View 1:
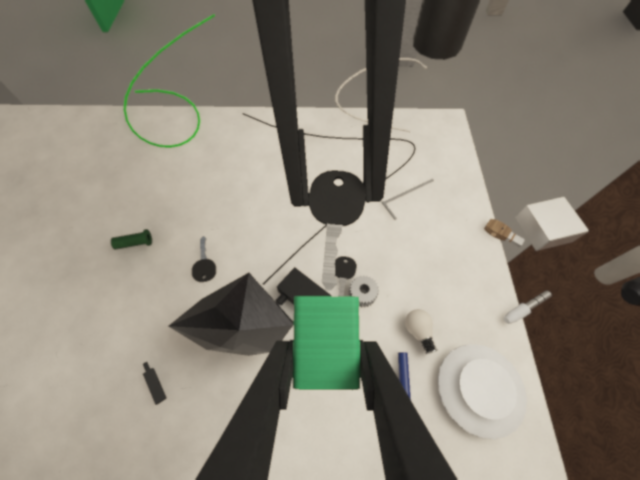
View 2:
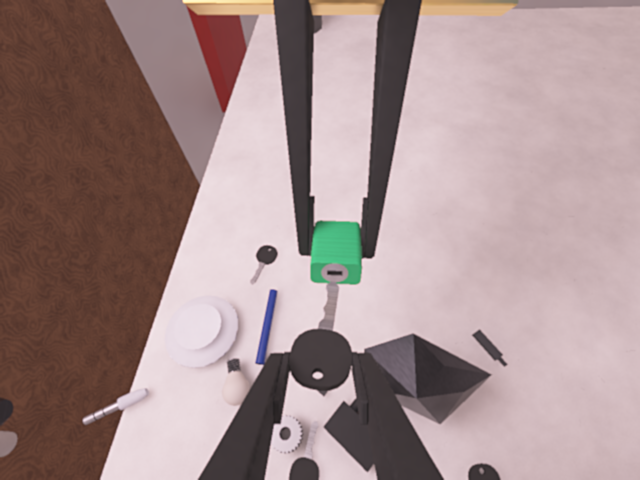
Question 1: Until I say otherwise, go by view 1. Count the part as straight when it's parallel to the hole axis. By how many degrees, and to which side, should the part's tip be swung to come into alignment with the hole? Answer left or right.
5 degrees, right
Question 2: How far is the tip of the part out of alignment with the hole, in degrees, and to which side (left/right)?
5 degrees, left
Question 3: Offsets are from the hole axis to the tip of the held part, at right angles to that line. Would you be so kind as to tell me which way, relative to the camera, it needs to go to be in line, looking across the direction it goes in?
Toward the camera
